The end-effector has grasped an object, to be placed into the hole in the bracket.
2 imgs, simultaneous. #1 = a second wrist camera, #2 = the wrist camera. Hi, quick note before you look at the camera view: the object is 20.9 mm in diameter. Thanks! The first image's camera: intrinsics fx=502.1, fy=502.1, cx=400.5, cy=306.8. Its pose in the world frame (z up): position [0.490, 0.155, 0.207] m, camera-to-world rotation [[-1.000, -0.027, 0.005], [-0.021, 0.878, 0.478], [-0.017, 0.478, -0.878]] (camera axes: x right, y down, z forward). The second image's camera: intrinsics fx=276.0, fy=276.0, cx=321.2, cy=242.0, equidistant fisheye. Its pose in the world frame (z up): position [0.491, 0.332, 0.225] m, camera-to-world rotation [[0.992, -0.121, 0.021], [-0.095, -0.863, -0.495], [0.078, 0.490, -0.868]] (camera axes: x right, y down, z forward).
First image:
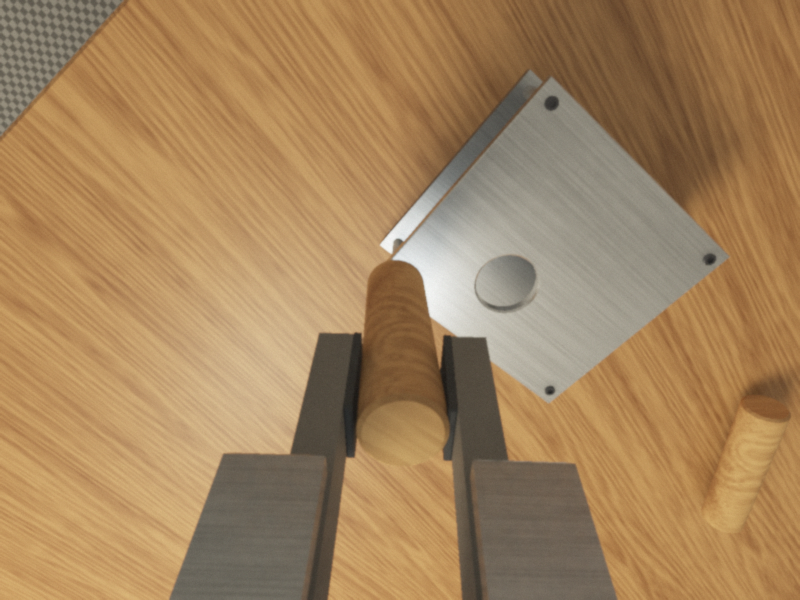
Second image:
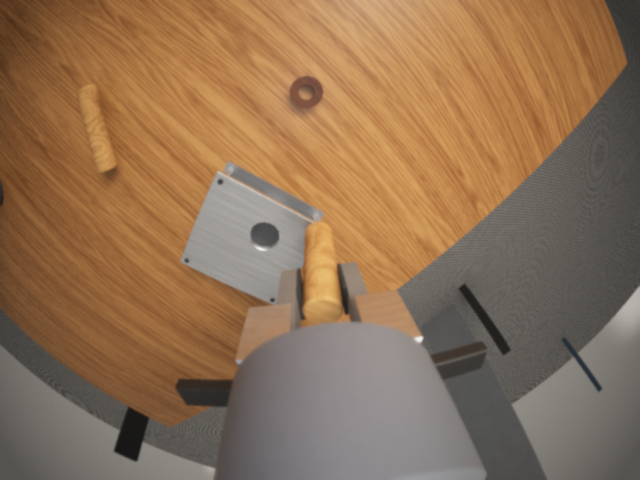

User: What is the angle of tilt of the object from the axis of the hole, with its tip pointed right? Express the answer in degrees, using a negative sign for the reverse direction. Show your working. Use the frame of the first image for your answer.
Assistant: Tip at (395, 285)
50 mm back along its center line: (399, 358)
If it were straight, that would be at (391, 363)
The difference has a component of 9.4 px right
At about 3.56 px/mm, that's 9.4 / 3.56 = 2.6 mm
Its back end leans asin(2.6 / 50) = 3° that way, so its tip points left
Answer: -3
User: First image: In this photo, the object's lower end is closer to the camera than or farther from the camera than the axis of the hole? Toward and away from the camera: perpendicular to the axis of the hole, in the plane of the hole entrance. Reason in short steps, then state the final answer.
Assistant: The first image: tip at (395, 285), hole at (507, 284)
The second image: tip at (318, 233), hole at (264, 236)
Let g be the gap along the axis, d the offset away from the first image's camera, and s the offset to the right in the first image
s ≈ -40.5 mm
In the first image it looks -14.2 mm out along the axis: 0.47 g + 0.86 d + 0.2 s = -14.2
In the second image it looks -10.9 mm out along the axis: 0.48 g - 0.72 d + 0.5 s = -10.9
Solving: g = 4.9 mm, d = -9.7 mm
Answer: closer
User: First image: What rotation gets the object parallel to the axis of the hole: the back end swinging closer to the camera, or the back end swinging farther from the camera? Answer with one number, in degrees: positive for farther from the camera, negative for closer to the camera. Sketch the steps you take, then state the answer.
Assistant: If it were straight, the object would be seen about 26° from end-on
It's seen about 24° from end-on
Its back end leans 26 - 24 = 2° closer to the camera, so its tip points farther from the camera
Answer: 2
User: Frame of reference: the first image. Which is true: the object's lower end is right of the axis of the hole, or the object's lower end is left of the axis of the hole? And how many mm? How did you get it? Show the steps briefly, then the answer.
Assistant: Tip at (395, 285), hole at (507, 284)
Gap along the axis ≈ 4.5 mm
Pushed straight in, it lands at (396, 279)
Its miss has a component of 108.8 px left
Scale that way ≈ 2.69 px/mm
Offset = 108.8 / 2.69 = 40.4 mm
Answer: 40.4 mm left
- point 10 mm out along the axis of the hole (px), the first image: (511, 296)
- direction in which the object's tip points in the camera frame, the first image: [-0.03, -0.45, 0.89]
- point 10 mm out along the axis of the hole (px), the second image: (263, 243)
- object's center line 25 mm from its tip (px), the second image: (319, 252)
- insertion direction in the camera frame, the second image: [-0.08, -0.49, 0.87]
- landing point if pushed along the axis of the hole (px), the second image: (318, 230)
